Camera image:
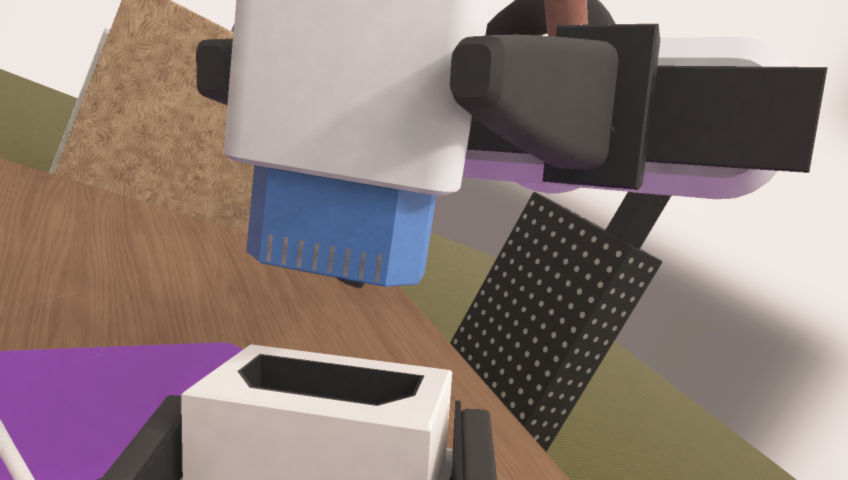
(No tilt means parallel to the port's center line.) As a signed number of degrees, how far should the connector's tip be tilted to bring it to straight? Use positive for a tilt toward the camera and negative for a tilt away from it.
+2°
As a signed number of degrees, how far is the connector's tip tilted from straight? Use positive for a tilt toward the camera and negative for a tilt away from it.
-2°
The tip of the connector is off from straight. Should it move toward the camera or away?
toward
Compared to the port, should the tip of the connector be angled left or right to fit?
Right.
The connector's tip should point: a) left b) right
b
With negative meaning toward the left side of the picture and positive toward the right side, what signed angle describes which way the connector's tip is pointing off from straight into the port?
-5°
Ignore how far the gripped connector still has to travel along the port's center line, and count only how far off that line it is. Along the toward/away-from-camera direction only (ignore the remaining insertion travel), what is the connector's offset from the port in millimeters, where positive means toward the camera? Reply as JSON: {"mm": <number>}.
{"mm": -1}
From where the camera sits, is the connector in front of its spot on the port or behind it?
behind
